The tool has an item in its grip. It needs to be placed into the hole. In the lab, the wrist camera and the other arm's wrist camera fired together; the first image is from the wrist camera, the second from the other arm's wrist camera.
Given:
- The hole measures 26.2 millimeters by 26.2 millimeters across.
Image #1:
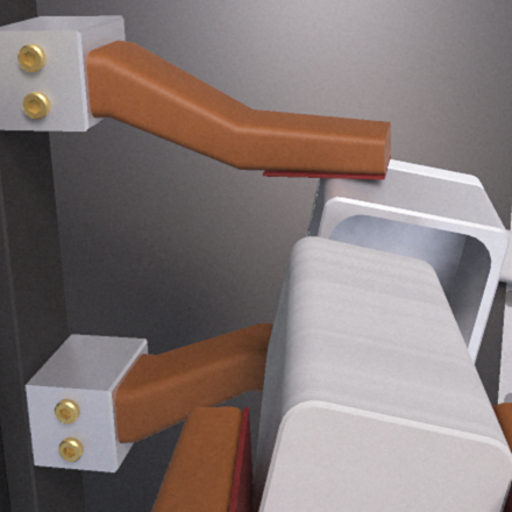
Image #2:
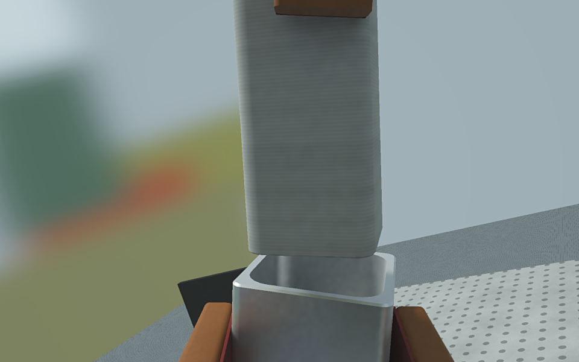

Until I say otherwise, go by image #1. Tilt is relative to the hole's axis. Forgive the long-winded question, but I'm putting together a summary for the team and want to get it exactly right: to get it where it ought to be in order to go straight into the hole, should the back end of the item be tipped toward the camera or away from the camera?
Away
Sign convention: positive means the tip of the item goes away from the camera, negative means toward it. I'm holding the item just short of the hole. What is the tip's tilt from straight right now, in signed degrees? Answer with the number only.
5
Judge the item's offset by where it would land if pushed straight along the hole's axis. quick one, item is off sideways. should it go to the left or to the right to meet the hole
to the right
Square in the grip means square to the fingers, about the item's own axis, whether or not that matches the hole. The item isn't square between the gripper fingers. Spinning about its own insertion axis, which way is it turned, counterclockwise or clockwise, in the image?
clockwise
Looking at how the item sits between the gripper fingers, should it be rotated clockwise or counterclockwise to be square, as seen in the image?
Counterclockwise
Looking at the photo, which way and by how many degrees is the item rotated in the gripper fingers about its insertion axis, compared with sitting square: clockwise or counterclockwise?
clockwise, 15°
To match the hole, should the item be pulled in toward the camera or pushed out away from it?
Pushed out
